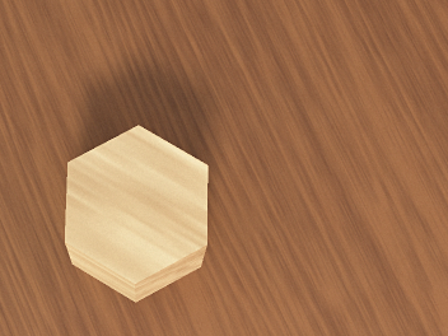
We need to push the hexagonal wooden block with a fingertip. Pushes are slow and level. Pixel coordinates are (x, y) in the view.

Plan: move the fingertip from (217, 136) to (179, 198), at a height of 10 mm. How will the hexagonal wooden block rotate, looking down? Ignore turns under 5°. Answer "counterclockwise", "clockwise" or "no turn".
clockwise
